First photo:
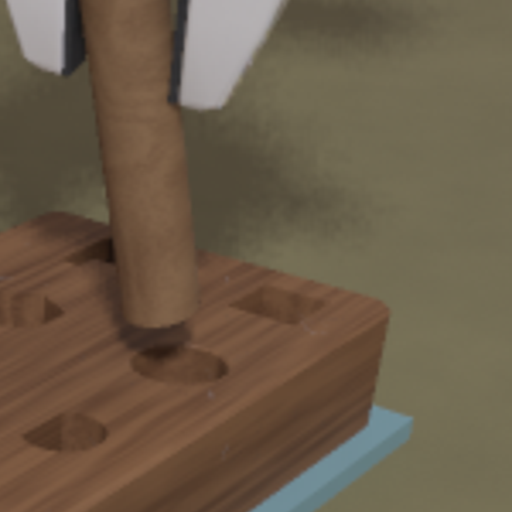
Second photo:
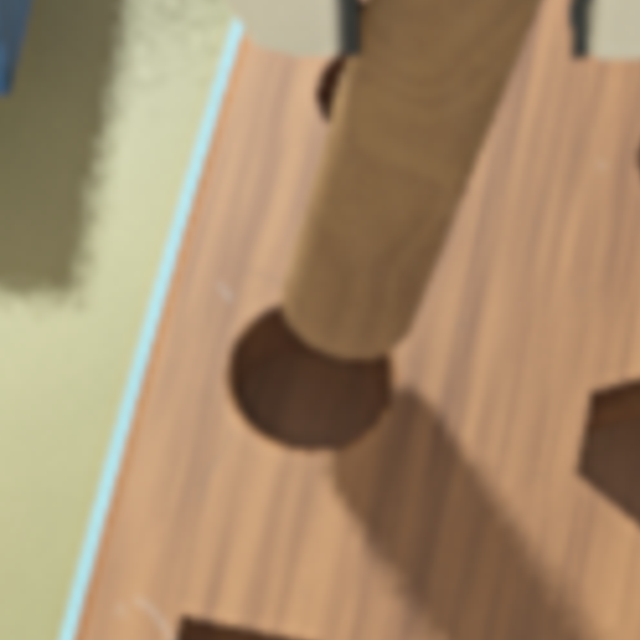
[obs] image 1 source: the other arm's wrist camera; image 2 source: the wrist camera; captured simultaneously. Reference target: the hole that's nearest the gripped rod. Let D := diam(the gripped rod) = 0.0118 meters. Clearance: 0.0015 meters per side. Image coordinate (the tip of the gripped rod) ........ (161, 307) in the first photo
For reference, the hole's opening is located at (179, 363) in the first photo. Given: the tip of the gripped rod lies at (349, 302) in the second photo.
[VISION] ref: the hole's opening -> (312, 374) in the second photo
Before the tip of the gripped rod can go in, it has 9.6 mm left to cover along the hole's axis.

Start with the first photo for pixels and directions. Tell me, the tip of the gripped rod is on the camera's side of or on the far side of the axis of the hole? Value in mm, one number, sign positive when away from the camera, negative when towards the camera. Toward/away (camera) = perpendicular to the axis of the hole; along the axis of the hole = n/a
-1.6
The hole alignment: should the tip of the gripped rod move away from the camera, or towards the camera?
Away
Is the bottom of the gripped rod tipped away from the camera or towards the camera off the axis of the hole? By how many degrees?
Away, 7.1°
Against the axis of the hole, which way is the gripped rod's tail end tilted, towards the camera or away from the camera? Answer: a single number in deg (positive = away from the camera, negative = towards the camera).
-7.1
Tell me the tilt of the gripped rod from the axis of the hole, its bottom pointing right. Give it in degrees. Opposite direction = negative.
11.4
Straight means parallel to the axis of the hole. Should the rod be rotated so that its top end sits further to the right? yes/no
yes
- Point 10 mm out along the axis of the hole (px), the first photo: (186, 302)
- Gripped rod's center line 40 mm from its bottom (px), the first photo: (130, 45)
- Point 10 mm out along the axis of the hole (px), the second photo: (314, 327)
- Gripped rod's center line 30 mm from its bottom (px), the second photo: (428, 69)
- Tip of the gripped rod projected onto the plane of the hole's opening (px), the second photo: (344, 348)
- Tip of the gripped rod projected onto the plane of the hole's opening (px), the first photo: (155, 365)
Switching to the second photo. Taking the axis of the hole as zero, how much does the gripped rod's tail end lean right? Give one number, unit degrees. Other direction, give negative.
7.9
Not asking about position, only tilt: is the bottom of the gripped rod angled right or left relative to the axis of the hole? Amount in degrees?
Left, 7.9°
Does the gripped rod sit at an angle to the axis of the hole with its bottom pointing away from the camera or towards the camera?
Towards
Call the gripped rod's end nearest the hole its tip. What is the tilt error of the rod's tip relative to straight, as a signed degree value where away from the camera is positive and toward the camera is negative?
-10.9°
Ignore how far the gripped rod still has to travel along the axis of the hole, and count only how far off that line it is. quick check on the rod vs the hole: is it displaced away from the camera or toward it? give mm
away from the camera, 2.9 mm
